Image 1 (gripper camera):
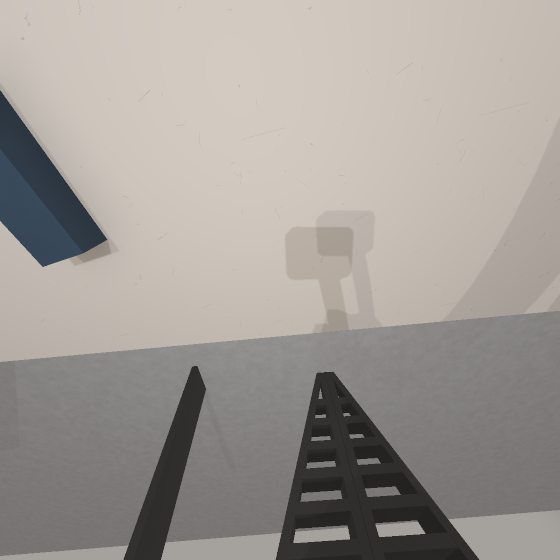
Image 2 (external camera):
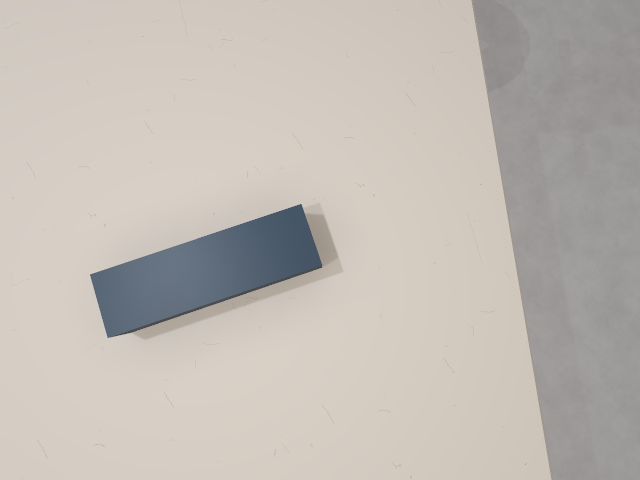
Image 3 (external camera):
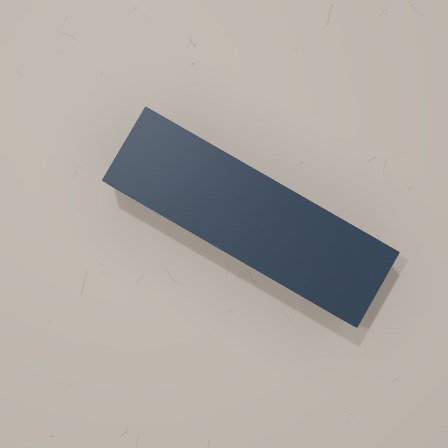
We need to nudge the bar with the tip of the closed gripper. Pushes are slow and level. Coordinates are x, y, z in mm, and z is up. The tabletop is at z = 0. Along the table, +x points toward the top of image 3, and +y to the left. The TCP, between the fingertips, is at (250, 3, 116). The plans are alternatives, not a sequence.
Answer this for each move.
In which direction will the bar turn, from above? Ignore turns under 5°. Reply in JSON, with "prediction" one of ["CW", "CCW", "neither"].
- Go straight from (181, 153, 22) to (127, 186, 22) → {"prediction": "CW"}
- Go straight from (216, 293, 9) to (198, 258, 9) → {"prediction": "neither"}
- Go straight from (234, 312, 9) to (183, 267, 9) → {"prediction": "CCW"}
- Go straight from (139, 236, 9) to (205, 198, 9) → {"prediction": "CCW"}
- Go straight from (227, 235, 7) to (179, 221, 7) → {"prediction": "CCW"}
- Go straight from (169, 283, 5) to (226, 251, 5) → {"prediction": "CW"}
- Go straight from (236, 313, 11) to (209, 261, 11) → {"prediction": "neither"}
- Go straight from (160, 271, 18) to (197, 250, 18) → {"prediction": "CW"}
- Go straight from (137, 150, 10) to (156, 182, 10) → {"prediction": "neither"}
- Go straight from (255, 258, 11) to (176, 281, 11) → {"prediction": "CCW"}
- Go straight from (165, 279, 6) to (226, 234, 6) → {"prediction": "CW"}
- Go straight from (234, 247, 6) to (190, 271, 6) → {"prediction": "CCW"}
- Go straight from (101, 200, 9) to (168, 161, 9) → {"prediction": "CCW"}
